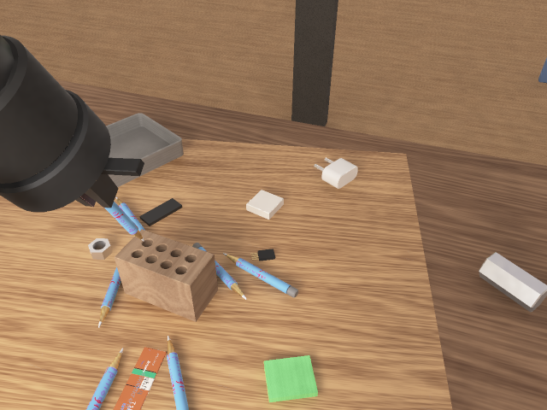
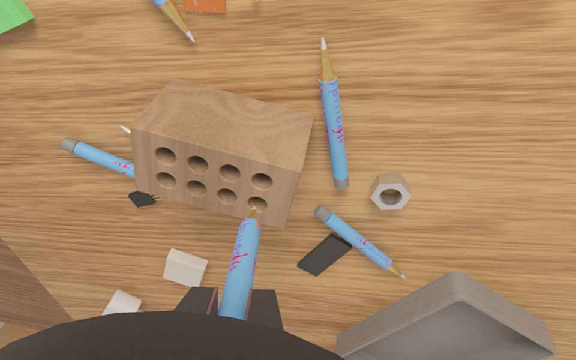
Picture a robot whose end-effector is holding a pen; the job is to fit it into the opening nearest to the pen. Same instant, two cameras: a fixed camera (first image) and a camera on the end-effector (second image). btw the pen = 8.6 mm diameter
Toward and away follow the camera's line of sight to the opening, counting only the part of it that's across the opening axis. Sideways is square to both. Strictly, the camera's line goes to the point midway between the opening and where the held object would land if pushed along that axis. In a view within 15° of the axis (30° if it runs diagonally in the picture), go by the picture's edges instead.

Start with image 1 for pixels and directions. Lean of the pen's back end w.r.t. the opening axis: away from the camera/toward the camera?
Toward

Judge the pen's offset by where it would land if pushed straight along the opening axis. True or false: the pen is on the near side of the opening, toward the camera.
True

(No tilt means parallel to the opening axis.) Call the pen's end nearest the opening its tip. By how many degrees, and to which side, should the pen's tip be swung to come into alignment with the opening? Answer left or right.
18.1 degrees, left
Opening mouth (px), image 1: (147, 242)
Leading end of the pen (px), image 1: (144, 240)
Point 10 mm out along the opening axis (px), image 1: (145, 234)
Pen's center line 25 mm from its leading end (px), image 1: (130, 226)
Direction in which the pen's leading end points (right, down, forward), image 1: [0.22, 0.52, 0.82]
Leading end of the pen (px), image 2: (254, 207)
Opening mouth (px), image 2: (257, 204)
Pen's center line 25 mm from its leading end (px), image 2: (249, 234)
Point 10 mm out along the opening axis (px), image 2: (252, 220)
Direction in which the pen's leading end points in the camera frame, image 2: [-0.01, -0.35, 0.94]
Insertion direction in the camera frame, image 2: [0.16, -0.63, 0.76]
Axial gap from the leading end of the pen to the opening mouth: 5.9 mm
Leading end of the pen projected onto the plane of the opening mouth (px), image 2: (257, 198)
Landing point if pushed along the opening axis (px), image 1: (145, 245)
